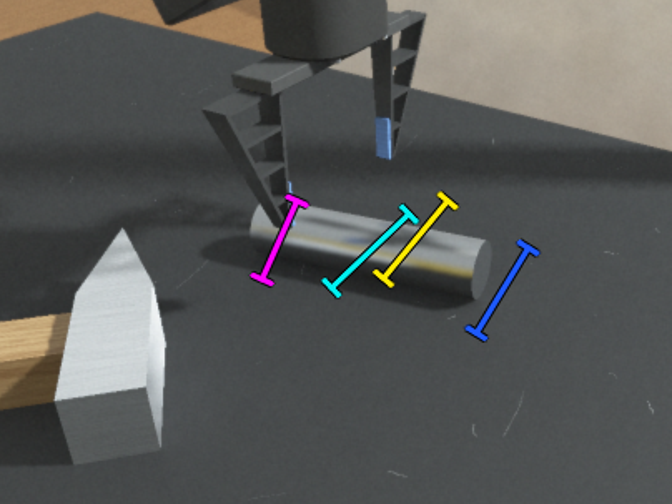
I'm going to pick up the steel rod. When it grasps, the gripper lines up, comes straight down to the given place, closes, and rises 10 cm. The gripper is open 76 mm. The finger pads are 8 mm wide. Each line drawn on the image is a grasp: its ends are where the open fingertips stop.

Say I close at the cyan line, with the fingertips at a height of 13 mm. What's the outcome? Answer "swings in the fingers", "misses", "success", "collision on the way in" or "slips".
success
